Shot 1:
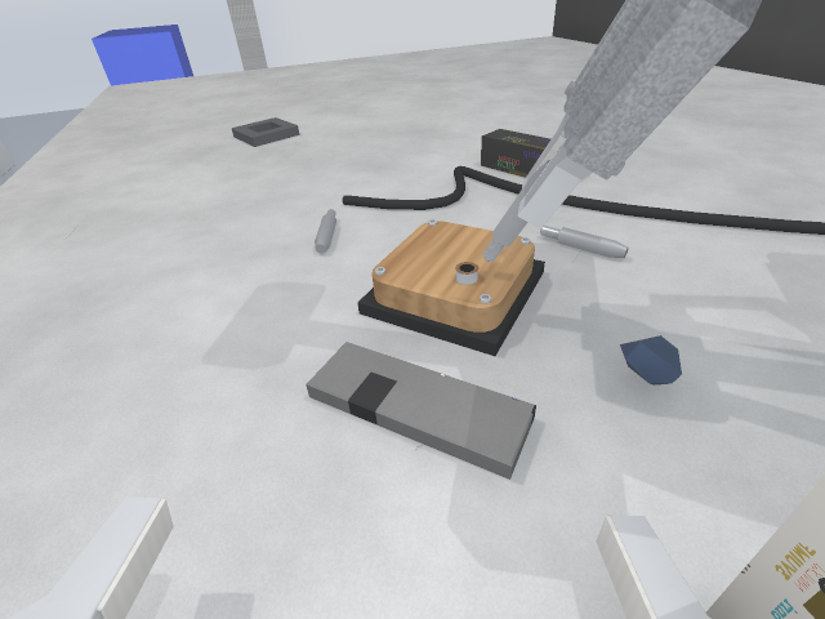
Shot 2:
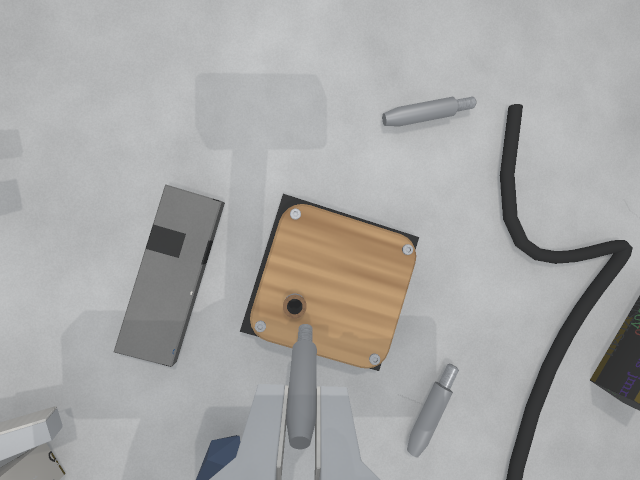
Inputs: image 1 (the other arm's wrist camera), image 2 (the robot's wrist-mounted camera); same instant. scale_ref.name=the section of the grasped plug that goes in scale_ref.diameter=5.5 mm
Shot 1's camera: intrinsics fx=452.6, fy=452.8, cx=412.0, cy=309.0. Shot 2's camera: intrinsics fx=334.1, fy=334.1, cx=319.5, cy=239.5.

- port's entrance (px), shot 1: (467, 268)
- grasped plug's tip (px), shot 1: (487, 258)
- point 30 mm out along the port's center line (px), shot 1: (468, 198)
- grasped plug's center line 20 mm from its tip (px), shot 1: (514, 220)
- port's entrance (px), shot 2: (294, 306)
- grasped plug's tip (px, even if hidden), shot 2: (305, 327)
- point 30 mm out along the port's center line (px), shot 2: (295, 325)
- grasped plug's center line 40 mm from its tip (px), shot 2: (300, 425)
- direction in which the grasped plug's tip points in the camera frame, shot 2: [0.00, -0.46, 0.89]
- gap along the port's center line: 2.6 mm
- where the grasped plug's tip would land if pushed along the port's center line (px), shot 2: (305, 326)
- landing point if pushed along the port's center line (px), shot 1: (487, 263)
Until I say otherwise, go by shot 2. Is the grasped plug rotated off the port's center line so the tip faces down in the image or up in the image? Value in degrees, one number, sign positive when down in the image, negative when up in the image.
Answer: -28
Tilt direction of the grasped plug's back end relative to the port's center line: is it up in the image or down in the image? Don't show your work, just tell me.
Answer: down
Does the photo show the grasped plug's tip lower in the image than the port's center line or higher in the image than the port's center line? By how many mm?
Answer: lower, 7.8 mm
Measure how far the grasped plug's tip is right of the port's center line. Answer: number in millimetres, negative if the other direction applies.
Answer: 4.2
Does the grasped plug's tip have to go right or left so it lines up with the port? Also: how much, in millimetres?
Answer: left, 4.2 mm
